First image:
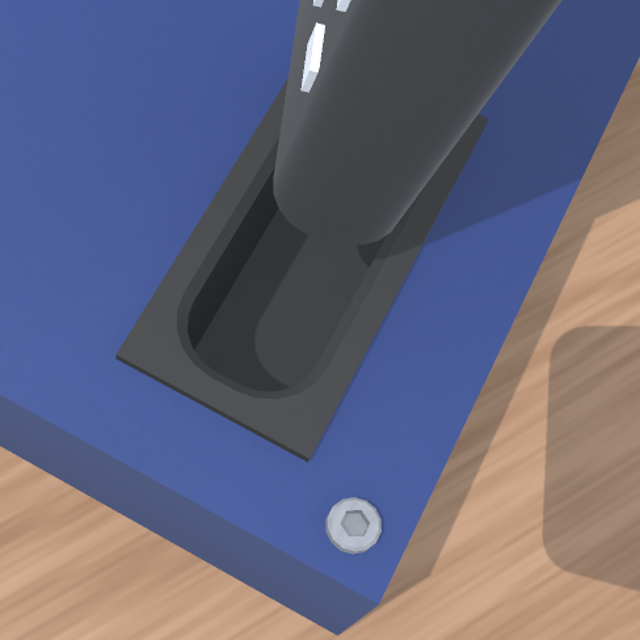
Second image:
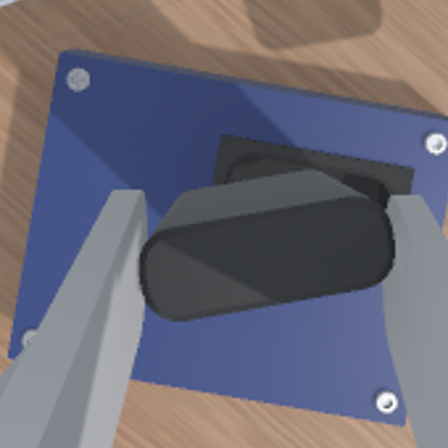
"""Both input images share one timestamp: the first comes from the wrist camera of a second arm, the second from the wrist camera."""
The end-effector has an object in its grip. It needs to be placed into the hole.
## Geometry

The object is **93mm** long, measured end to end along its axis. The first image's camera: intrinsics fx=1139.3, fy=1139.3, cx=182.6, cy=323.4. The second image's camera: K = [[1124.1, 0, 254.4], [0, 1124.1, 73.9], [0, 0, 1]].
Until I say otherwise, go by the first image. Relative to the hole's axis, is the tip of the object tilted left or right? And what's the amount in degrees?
Left, 6°
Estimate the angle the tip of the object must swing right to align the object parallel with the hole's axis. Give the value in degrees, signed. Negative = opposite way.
6
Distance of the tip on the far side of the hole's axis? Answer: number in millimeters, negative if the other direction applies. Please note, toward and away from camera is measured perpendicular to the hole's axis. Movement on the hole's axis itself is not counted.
13.1
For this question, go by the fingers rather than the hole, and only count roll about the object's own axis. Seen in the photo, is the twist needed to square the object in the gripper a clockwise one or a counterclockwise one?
It's a clockwise twist.
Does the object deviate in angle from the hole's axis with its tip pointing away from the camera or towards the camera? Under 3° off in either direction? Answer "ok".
ok
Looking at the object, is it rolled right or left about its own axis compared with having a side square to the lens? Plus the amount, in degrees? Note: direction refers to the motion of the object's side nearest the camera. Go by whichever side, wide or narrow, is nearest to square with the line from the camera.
Right, 17°
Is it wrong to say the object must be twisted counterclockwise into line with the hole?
Yes
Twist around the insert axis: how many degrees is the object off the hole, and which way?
20°, counterclockwise
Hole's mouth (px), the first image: [312, 230]
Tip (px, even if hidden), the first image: [348, 89]
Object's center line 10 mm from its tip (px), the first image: [377, 34]
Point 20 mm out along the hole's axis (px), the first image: [344, 131]
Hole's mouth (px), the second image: [309, 198]
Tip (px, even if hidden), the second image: [254, 209]
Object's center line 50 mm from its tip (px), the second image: [259, 230]
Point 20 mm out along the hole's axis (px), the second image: [315, 214]
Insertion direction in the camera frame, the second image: [-0.02, -0.06, 1.00]
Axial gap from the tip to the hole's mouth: 8.1 mm
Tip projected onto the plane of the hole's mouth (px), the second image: [253, 203]
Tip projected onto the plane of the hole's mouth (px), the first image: [336, 130]
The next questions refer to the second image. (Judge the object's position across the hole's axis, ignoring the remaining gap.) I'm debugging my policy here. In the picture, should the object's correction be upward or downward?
Upward
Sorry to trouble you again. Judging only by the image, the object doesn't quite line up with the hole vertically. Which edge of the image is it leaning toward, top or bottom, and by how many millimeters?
Bottom, 1.0 mm
